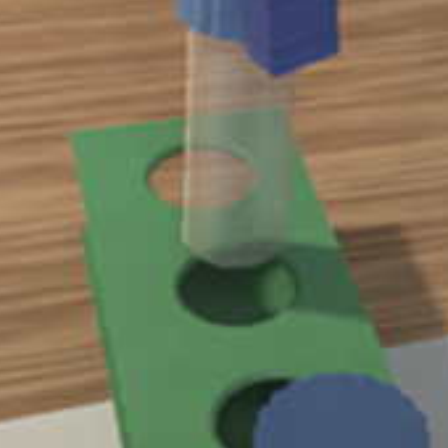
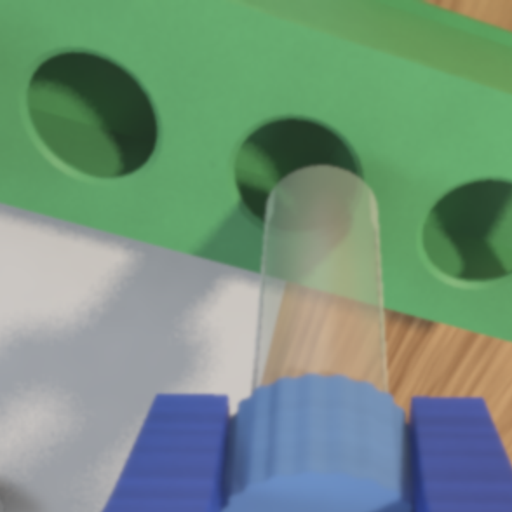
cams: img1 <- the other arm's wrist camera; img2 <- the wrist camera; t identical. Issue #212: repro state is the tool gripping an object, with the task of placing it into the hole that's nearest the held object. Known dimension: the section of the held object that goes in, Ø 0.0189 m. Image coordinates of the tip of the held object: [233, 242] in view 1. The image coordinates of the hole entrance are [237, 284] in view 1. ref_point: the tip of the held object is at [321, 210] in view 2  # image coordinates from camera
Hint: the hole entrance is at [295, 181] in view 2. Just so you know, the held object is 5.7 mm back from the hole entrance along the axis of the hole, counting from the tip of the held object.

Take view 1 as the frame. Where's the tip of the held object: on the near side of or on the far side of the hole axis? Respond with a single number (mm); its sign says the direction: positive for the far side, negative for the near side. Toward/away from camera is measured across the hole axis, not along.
5.4
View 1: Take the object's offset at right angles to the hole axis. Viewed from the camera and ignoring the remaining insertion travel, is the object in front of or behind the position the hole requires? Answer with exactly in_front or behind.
behind
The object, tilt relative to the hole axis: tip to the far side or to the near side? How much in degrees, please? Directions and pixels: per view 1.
Near side, 6 degrees
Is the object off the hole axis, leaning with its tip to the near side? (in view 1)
Yes
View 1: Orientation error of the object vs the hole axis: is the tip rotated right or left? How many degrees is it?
Left, 3 degrees
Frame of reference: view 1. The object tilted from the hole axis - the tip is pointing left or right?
Left
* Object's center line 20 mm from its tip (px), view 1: [238, 149]
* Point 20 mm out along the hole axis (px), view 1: [236, 199]
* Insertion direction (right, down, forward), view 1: [-0.03, 0.76, 0.64]
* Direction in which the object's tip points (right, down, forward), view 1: [-0.08, 0.82, 0.56]
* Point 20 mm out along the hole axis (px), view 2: [282, 248]
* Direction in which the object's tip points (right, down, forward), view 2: [0.01, -0.80, 0.60]
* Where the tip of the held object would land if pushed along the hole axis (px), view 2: [324, 192]
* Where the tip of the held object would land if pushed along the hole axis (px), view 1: [234, 265]
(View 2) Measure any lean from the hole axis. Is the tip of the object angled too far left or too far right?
Too far left
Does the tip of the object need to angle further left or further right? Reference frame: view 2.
Further right
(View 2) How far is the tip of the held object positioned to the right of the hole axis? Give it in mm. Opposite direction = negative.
5.3
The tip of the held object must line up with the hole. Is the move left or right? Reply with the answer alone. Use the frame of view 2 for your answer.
Left
